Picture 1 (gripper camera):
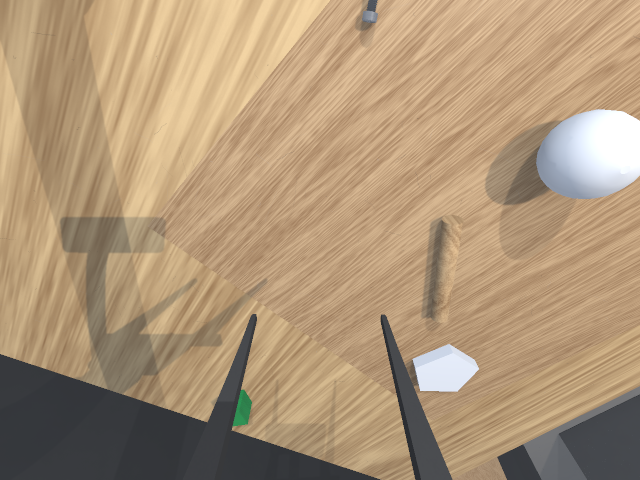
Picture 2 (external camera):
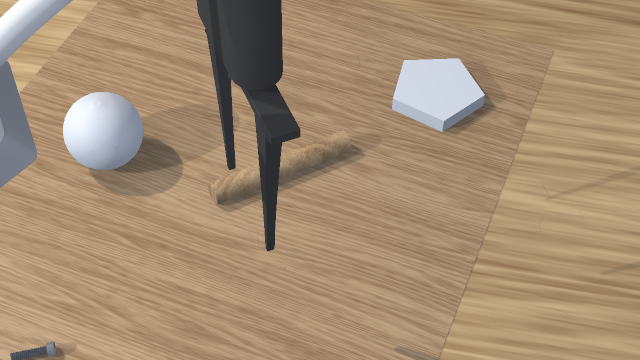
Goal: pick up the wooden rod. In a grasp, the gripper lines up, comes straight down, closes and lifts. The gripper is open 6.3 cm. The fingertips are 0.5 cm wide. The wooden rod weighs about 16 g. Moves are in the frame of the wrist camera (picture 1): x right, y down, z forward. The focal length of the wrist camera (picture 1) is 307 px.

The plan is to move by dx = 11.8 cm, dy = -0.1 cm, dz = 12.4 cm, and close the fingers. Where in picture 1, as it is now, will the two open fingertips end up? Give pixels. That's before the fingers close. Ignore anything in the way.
(413, 281) and (482, 281)

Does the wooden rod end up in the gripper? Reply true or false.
false

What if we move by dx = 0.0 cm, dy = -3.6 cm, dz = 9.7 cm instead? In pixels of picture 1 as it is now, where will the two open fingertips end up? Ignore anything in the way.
(281, 243) and (357, 243)

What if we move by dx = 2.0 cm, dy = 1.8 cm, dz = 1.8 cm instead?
(297, 340) and (408, 340)
